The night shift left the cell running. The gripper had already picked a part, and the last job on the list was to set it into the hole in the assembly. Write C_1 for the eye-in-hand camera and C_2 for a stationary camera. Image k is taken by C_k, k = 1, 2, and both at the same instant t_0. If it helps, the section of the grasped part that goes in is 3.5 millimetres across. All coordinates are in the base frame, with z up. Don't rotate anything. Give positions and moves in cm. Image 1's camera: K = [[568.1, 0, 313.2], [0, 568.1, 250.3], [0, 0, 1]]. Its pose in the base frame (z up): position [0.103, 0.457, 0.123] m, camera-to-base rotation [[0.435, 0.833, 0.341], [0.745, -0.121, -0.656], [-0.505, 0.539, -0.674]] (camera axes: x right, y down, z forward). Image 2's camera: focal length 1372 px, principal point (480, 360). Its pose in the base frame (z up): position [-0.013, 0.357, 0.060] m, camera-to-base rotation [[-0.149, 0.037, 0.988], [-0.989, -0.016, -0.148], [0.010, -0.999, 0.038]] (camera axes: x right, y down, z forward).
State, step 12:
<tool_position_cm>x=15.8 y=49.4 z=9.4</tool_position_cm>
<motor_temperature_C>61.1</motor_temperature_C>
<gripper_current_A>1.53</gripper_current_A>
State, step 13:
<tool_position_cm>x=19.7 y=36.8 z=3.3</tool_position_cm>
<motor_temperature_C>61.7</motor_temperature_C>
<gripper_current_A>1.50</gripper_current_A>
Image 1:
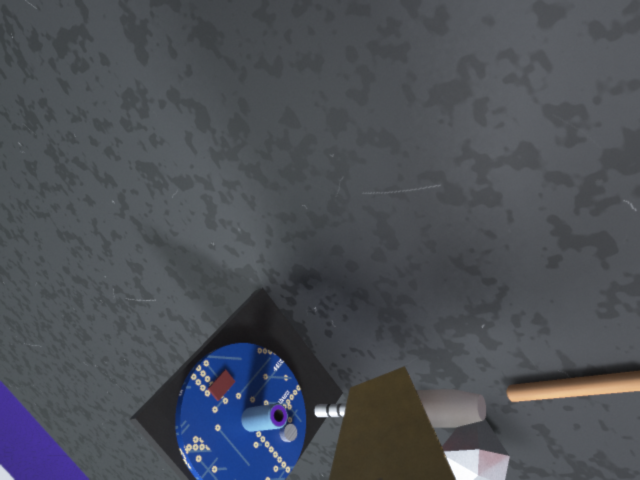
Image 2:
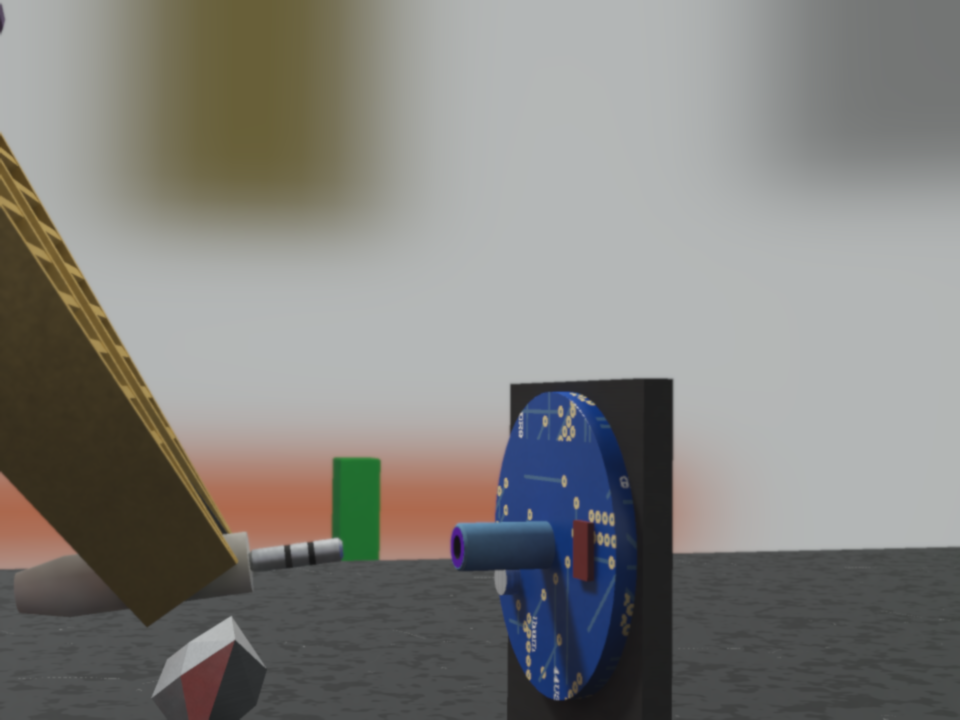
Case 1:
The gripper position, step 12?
x=15.8 y=49.4 z=9.4
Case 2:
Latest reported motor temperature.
61.7 C
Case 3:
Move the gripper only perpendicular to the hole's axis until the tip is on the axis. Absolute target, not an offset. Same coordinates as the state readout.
x=19.7 y=36.8 z=3.3
